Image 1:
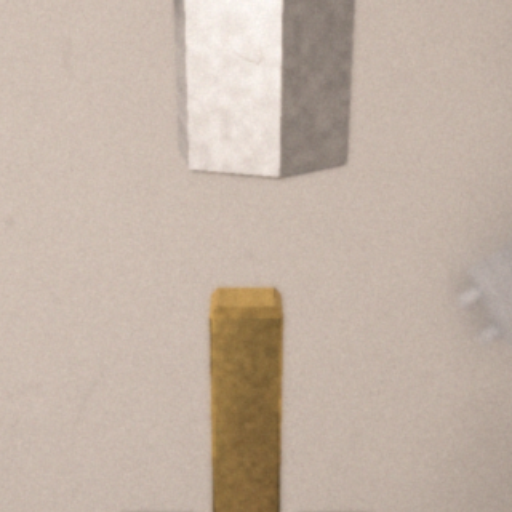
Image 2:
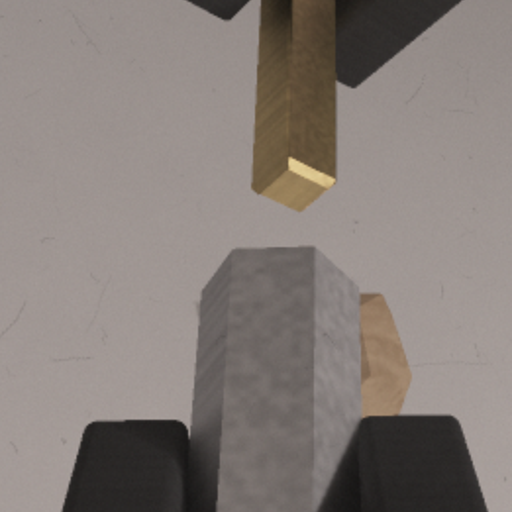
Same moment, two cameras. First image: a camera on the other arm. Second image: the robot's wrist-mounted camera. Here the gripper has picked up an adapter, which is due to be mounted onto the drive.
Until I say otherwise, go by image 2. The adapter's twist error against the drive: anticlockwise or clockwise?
The twist error is anticlockwise.
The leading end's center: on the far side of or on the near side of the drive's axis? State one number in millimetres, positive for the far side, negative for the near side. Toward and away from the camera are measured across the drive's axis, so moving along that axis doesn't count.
-0.5
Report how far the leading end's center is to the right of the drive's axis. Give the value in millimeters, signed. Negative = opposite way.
-1.1
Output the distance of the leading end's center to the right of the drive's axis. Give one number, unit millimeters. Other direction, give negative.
-1.1
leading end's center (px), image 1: (260, 159)
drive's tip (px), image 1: (246, 296)
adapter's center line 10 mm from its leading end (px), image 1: (261, 30)
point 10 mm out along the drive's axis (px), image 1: (246, 182)
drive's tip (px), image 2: (293, 191)
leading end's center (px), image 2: (279, 286)
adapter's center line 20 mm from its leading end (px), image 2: (273, 485)
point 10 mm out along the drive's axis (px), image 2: (291, 273)
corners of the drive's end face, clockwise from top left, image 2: (256, 194), (287, 166), (330, 187), (299, 214)
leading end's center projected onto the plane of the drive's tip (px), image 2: (282, 187)
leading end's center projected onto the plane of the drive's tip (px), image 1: (259, 295)
